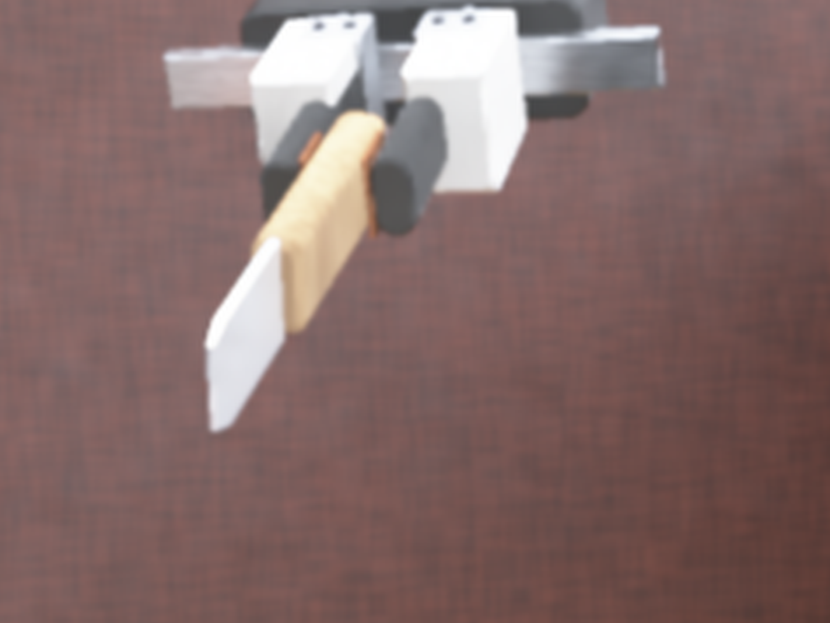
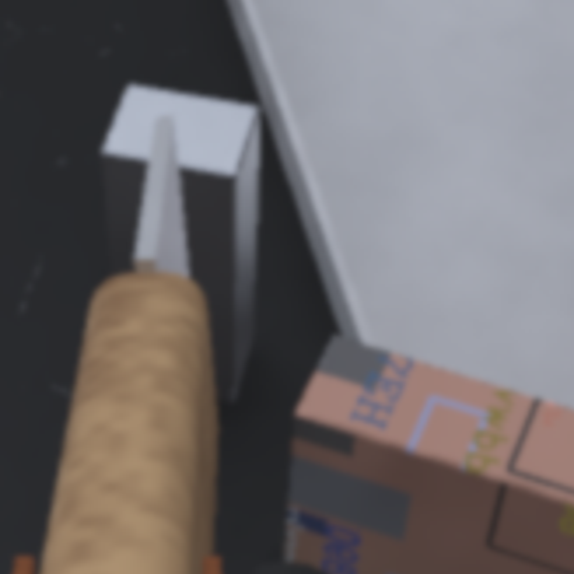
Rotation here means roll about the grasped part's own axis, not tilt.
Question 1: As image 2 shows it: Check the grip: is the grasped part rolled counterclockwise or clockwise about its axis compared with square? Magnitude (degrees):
counterclockwise, 5 degrees
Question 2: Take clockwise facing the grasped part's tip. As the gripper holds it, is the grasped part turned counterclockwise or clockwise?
clockwise
